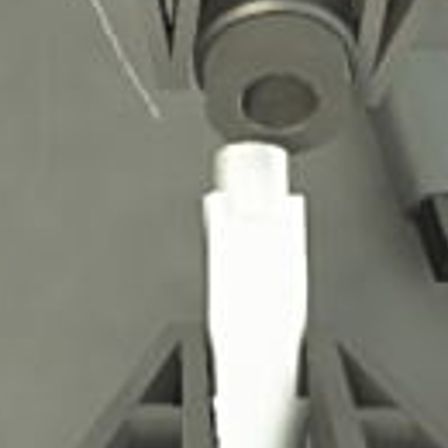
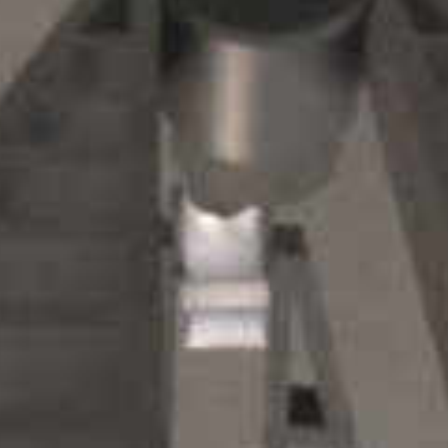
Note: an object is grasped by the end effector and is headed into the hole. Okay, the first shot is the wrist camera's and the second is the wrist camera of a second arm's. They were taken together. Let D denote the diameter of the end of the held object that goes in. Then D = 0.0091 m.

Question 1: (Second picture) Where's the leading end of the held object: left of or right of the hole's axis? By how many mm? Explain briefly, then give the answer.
Leading end at [221, 182], hole at [255, 144]
Gap along the axis ≈ 7.7 mm
Pushed straight in, it lands at [223, 132]
Its miss has a component of 33.0 px left
Scale that way ≈ 9.06 px/mm
Offset = 33.0 / 9.06 = 3.6 mm
Answer: Left, 3.6 mm
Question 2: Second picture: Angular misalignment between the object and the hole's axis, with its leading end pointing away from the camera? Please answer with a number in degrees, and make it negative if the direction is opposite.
-25
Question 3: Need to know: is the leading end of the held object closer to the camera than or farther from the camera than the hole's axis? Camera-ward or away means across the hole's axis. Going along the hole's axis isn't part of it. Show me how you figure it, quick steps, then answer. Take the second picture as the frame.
The second picture: leading end at [221, 182], hole at [255, 144]
The first picture: leading end at [251, 155], hole at [278, 104]
Let g be the gap along the axis, d the offset away from the second picture's camera, and s the offset to the right in the second picture
s ≈ -3.6 mm
In the second picture it looks 4.5 mm out along the axis: 0.72 g - 0.7 d - 0.01 s = 4.5
In the first picture it looks 6.0 mm out along the axis: 0.68 g + 0.72 d + 0.09 s = 6.0
Solving: g = 7.7 mm, d = 1.5 mm
Answer: Farther
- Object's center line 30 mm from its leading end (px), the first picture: [255, 397]
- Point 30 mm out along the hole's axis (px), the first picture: [290, 287]
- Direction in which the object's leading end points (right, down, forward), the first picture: [0.00, -0.93, 0.37]
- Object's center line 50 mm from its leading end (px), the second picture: [224, 304]
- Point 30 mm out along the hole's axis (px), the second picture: [246, 329]
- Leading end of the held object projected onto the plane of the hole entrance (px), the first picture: [249, 113]
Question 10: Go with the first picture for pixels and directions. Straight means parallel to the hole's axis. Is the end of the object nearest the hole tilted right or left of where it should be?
right
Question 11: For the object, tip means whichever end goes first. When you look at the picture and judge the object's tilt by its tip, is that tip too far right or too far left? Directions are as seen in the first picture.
The tip is too far right.
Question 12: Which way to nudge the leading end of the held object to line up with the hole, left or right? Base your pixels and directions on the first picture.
Right
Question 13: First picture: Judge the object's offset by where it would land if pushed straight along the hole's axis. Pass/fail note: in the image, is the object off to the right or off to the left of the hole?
Off to the left
